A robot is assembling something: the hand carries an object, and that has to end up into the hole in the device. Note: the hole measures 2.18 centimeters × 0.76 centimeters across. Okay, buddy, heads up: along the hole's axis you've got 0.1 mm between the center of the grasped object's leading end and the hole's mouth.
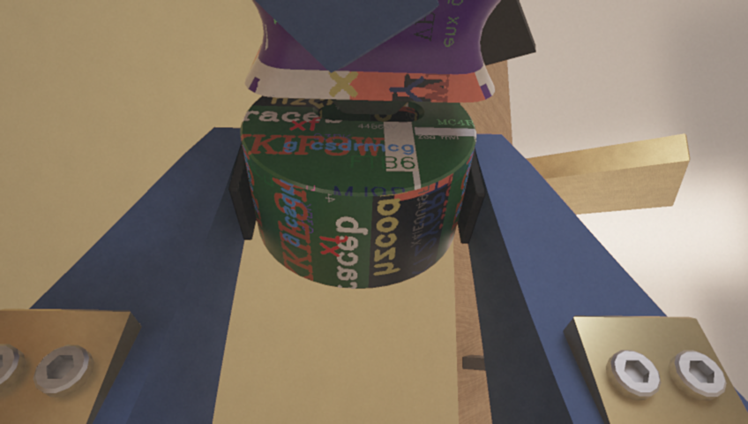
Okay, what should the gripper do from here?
It's lined up and straight, so slide it straight in.
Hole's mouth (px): (368, 109)
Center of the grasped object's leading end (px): (369, 109)
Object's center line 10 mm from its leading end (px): (370, 63)
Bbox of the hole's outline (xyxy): [317, 100, 419, 119]
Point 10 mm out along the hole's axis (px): (370, 64)
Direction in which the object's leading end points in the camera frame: [-0.04, 0.74, 0.67]
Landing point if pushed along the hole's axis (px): (368, 109)
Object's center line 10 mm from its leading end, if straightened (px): (370, 63)
